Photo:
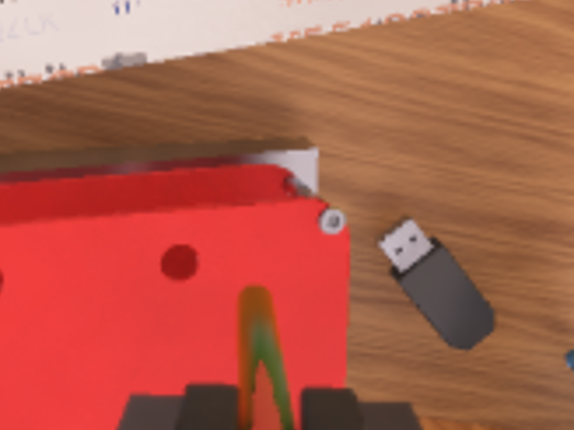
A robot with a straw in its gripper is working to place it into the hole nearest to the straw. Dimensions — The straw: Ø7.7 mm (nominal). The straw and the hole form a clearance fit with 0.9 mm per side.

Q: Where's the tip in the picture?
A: (255, 302)
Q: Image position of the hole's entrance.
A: (180, 263)
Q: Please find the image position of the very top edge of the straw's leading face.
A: (255, 284)
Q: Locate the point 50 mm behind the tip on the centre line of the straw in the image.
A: (260, 362)
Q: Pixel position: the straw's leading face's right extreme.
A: (273, 301)
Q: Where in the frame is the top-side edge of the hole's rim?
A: (179, 244)
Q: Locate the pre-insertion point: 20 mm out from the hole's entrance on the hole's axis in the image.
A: (200, 295)
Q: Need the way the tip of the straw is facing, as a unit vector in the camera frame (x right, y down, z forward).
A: [0.00, -0.12, 0.99]
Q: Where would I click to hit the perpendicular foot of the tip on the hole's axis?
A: (211, 311)
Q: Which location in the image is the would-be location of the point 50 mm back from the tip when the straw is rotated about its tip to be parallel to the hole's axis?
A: (340, 415)
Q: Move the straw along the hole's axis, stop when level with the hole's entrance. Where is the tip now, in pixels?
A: (219, 255)
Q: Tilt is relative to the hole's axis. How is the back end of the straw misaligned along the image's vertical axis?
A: Tilted up
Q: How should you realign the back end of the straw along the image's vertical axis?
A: Tilt it down
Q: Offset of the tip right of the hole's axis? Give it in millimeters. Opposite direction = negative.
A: 9.5
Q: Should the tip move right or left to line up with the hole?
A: Left
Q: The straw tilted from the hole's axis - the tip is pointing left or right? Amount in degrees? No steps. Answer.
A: Right, 15°
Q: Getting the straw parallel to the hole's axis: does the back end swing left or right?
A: Right
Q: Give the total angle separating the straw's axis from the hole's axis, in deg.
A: 20°
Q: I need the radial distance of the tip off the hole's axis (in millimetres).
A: 9.6 mm
